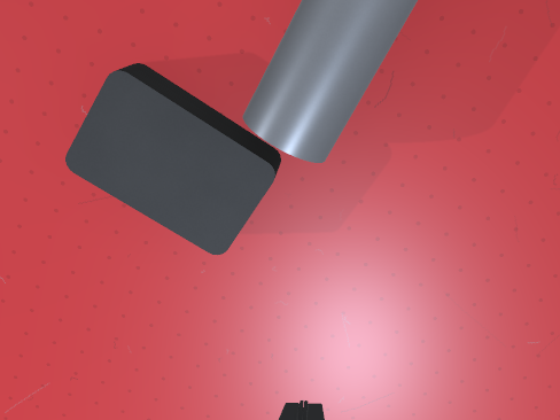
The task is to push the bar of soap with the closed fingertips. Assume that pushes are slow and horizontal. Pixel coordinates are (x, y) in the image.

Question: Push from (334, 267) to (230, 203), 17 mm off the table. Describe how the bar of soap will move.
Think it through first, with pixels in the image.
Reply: In the image, it goes mostly left.
The center of mass is at (177, 160). Projected to the push's height, it's at (174, 163).
The push's line passes through the center of mass.
Pushing left, through the center of mass, slides it with almost no turn.
Answer: It slides along with almost no turn.
